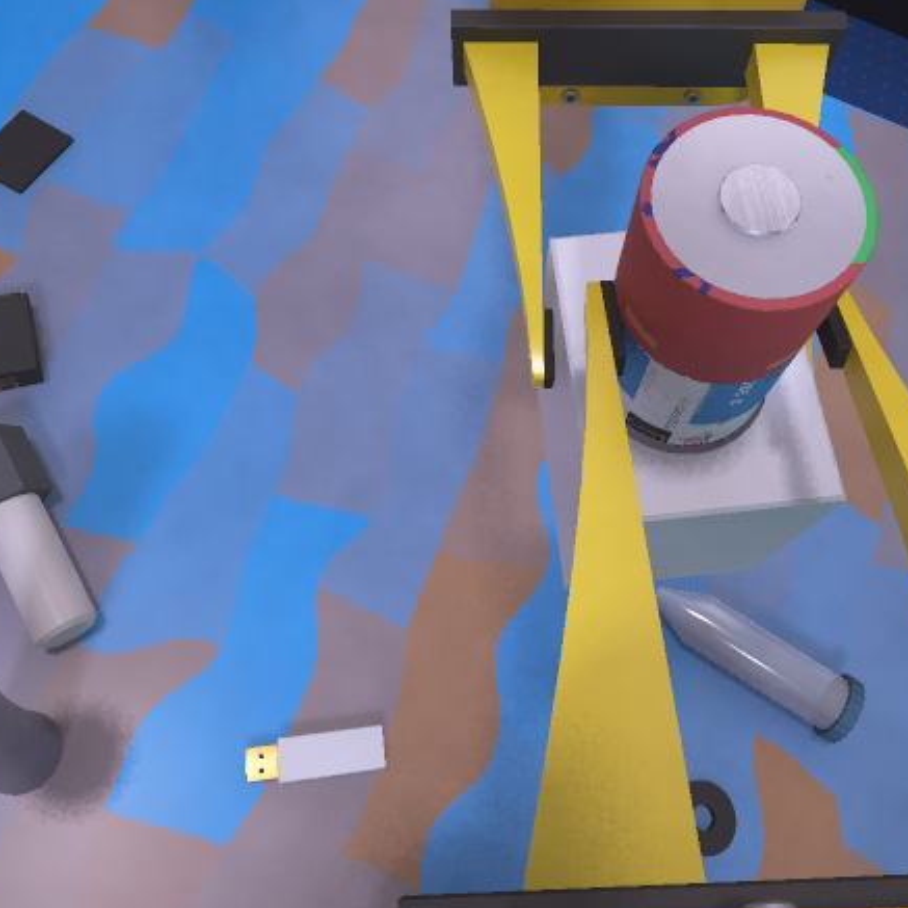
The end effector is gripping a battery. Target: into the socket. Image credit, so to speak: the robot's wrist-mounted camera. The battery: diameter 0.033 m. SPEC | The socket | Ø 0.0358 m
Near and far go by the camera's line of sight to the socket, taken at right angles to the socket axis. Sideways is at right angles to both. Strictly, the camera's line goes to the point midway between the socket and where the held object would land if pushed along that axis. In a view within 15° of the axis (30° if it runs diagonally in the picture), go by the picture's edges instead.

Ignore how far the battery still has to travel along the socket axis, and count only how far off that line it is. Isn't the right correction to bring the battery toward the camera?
No
